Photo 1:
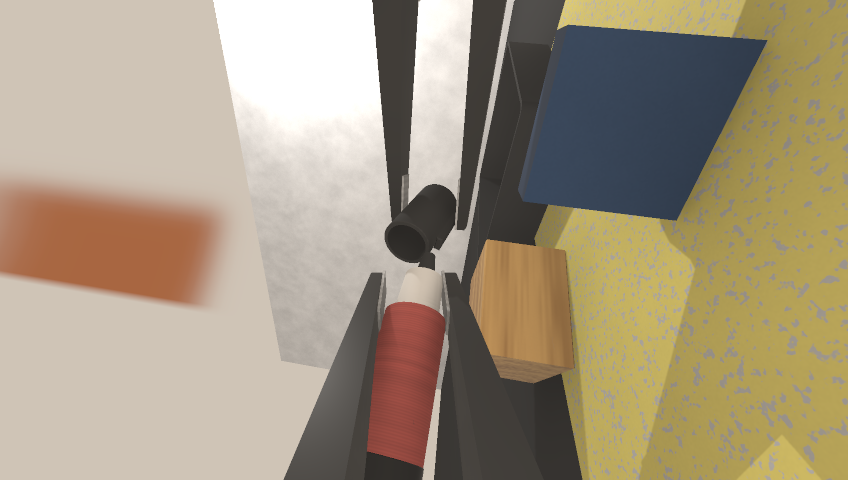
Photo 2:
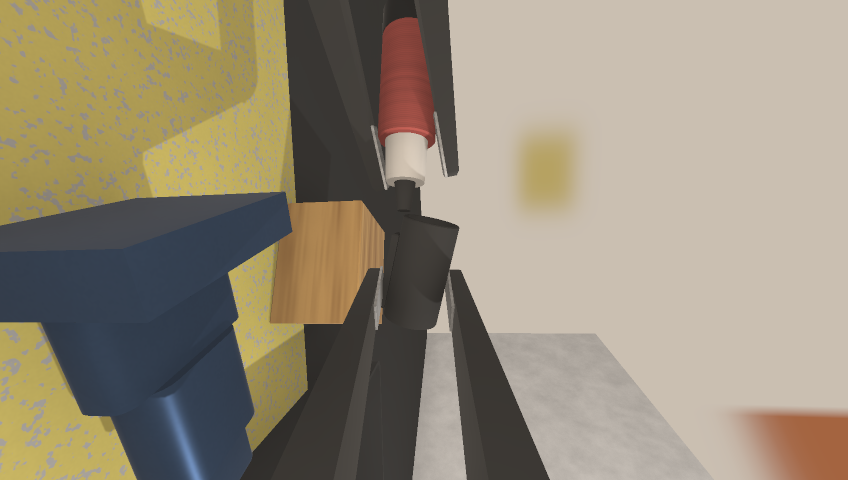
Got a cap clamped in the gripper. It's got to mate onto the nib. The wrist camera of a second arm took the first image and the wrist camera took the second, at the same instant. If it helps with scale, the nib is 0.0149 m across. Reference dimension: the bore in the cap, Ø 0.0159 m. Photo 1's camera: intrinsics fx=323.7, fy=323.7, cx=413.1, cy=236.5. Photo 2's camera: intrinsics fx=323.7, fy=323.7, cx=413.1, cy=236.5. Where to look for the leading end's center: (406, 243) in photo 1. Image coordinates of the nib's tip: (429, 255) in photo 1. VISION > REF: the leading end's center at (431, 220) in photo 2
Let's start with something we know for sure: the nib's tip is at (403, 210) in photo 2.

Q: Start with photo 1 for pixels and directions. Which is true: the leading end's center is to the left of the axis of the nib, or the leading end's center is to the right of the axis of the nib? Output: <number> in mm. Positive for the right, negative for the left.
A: -10
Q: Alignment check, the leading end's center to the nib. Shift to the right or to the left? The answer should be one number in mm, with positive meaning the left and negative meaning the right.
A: -10
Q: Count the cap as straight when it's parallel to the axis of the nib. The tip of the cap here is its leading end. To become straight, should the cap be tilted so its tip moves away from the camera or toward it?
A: It should be tilted so its tip moves away from the camera.
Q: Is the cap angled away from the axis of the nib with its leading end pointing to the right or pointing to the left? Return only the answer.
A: Left
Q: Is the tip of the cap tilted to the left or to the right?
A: The tip is tilted to the left.
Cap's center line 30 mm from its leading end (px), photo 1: (433, 207)
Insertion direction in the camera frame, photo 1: [-0.21, 0.77, -0.60]
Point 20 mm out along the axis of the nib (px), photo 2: (401, 269)
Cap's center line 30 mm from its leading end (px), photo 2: (413, 303)
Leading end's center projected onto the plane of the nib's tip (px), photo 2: (431, 210)
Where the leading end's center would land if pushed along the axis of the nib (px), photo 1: (404, 250)
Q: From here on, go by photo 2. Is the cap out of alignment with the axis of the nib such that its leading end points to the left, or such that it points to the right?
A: Right
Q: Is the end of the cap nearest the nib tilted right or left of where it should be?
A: right
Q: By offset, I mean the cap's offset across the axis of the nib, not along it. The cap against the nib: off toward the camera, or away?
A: toward the camera
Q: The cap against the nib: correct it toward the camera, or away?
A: away
